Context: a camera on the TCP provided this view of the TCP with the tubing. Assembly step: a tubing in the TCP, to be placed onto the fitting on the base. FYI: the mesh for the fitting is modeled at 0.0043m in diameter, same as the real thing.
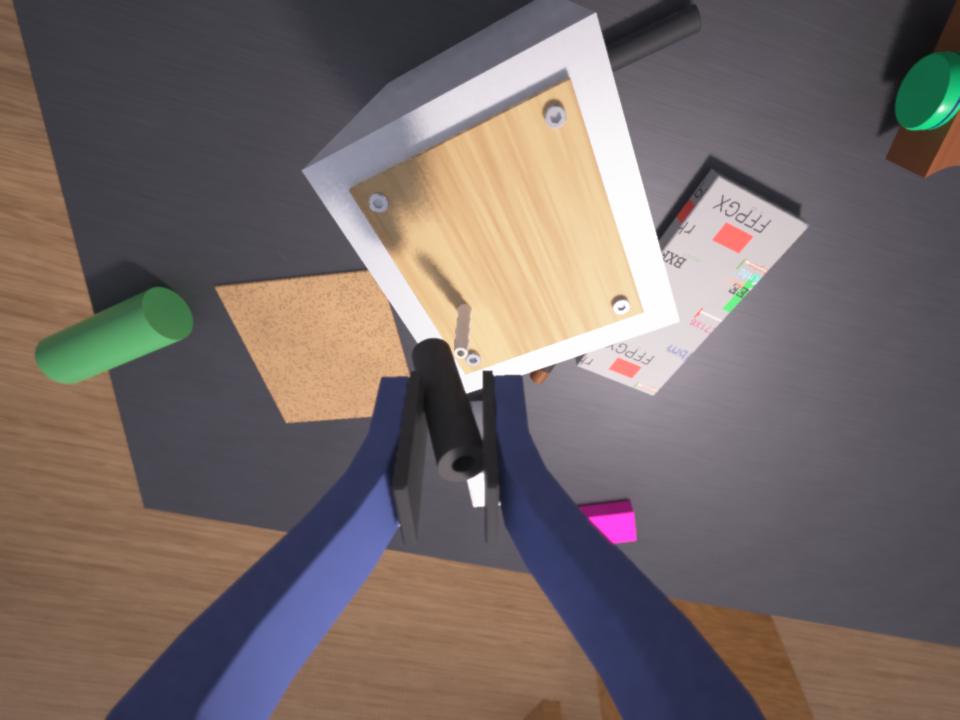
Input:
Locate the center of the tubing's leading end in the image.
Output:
(431, 353)
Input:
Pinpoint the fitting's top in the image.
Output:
(460, 353)
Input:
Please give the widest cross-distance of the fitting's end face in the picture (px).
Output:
13
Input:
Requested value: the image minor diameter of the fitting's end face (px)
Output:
10
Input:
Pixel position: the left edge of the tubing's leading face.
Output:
(411, 353)
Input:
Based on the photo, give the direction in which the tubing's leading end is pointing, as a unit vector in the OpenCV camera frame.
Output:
[-0.25, -0.59, 0.77]
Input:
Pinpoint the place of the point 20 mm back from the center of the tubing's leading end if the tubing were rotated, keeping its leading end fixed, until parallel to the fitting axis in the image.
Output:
(421, 409)
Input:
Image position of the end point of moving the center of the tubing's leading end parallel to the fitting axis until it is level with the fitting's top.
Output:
(432, 344)
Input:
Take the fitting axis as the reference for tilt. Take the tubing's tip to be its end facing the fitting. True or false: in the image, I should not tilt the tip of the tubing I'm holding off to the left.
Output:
True
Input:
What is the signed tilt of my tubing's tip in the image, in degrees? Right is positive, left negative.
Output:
-15°
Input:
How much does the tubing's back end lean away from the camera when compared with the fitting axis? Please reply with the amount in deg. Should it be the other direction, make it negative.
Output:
-3
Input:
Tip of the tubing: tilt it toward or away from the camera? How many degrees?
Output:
Toward, 3°
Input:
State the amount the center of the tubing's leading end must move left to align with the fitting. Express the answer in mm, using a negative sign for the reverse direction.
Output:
-7
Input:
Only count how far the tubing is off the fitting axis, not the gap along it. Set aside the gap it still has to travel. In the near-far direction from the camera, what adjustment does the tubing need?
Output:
Move it farther from the camera.
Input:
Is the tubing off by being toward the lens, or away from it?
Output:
Toward the lens, 1 mm.
